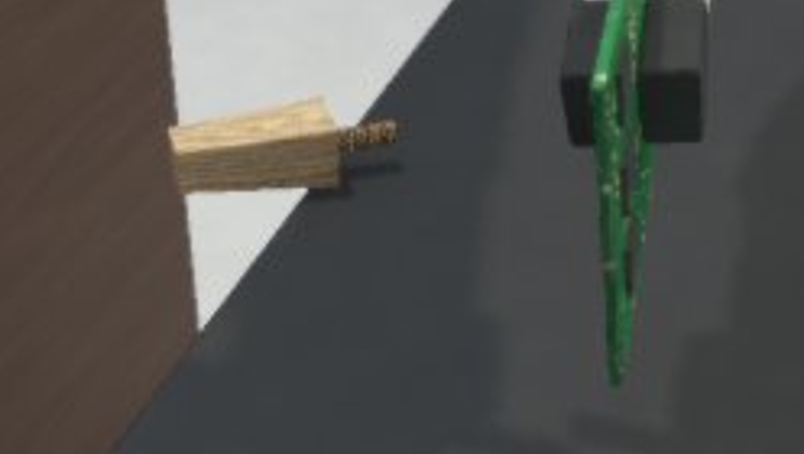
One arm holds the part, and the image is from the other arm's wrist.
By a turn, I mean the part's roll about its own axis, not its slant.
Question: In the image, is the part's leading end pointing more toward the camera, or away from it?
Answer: Toward
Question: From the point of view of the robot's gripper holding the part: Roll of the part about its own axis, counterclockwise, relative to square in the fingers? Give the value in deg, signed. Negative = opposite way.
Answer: 2
